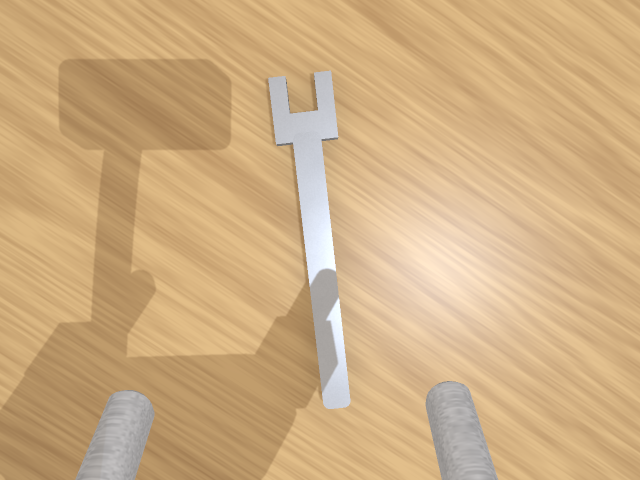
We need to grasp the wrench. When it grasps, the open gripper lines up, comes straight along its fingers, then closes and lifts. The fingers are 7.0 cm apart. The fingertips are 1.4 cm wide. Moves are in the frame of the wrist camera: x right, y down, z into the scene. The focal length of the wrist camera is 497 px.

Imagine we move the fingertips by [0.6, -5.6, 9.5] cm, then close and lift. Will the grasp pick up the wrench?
No.

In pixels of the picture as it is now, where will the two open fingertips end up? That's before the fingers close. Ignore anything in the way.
[237, 210] and [393, 205]

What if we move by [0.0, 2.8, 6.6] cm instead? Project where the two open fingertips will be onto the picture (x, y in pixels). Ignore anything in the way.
[210, 418] and [389, 413]

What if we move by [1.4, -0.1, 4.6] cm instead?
[236, 357] and [436, 351]
